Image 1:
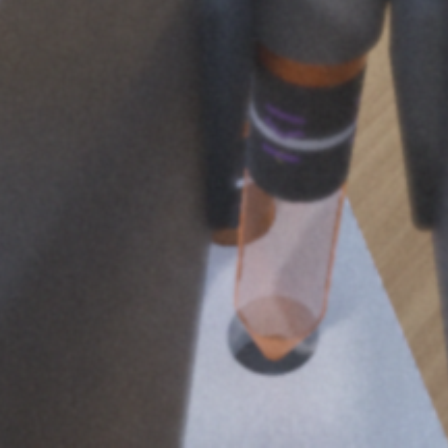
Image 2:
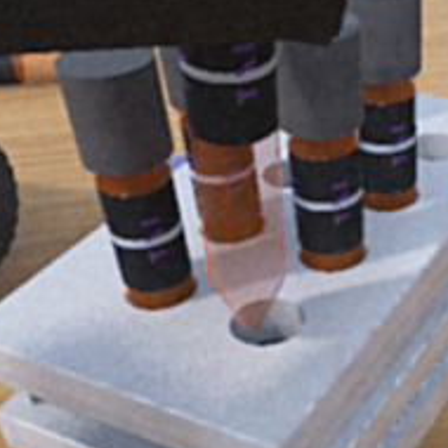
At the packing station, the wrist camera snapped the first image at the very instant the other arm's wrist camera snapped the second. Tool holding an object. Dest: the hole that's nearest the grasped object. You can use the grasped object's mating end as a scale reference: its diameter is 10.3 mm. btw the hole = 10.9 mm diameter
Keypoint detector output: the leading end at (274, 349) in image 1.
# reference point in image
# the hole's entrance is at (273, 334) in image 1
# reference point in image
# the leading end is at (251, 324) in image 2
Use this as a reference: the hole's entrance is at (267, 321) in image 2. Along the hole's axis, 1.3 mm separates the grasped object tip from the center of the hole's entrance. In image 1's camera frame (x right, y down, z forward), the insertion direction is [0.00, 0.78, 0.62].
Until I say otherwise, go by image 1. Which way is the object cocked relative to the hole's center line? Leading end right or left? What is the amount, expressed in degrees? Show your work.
Leading end at (274, 349)
50 mm back along its center line: (315, 26)
If it were straight, that would be at (262, 27)
The difference has a component of 52.5 px right
At about 11.04 px/mm, that's 52.5 / 11.04 = 4.8 mm
Its back end leans asin(4.8 / 50) = 6° that way, so its leading end points left
Final answer: 6° left
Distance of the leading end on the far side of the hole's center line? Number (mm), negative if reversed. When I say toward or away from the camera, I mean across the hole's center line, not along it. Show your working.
Image 1: leading end at (274, 349), hole at (273, 334)
Image 2: leading end at (251, 324), hole at (267, 321)
Let g be the gap along the axis, d the offset away from image 1's camera, and s the offset to the right in image 1
s ≈ 0.0 mm
In image 1 it looks -1.6 mm out along the axis: 0.57 g + 0.82 d = -1.6
In image 2 it looks -2.2 mm across the axis (right is positive): 0.79 d + 0.62 s = -2.2
Solving: g = 1.2 mm, d = -2.8 mm
Final answer: -2.8
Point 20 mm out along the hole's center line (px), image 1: (269, 224)
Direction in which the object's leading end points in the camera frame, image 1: [-0.09, 0.78, 0.62]
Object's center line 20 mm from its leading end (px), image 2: (241, 206)
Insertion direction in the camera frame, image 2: [0.03, 0.76, 0.65]
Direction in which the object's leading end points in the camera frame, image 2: [-0.05, 0.72, 0.69]
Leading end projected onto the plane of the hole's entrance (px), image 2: (252, 331)
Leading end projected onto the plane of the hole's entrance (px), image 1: (274, 356)
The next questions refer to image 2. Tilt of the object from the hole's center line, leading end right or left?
Left
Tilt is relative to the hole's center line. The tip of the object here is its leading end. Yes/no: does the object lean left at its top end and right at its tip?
no
